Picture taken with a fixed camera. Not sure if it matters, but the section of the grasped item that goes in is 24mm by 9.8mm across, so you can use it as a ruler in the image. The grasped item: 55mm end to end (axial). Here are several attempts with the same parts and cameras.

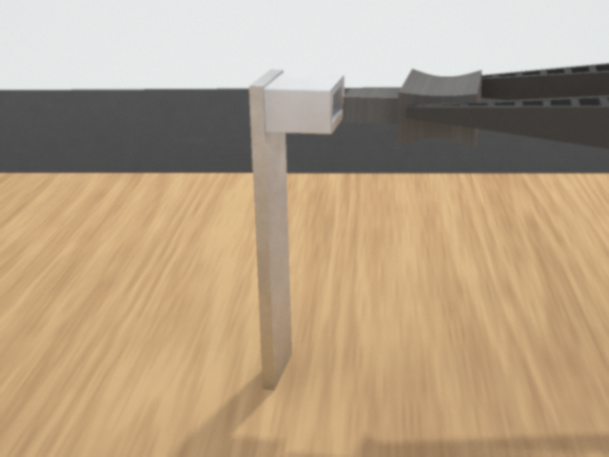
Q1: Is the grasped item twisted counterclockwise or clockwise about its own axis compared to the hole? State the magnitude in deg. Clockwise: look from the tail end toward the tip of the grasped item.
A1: 0.0°
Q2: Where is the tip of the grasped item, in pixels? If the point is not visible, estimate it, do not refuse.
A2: (346, 103)
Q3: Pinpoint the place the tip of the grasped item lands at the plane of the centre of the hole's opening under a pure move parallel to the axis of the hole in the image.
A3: (337, 103)

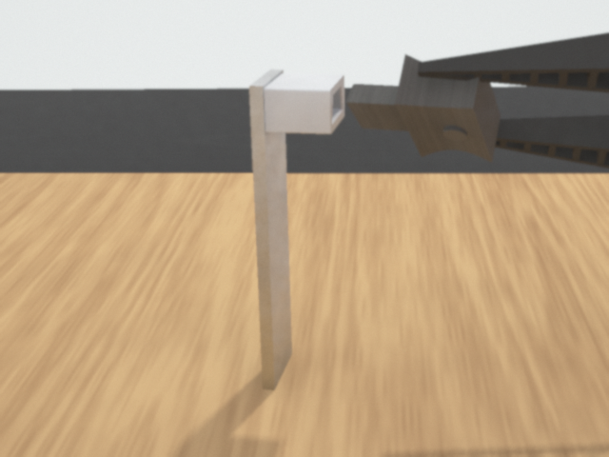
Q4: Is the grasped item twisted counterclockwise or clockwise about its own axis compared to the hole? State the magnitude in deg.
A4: 39.4° clockwise
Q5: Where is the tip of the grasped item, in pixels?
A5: (356, 104)
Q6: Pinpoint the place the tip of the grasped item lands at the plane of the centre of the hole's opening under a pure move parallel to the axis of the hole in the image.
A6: (334, 104)
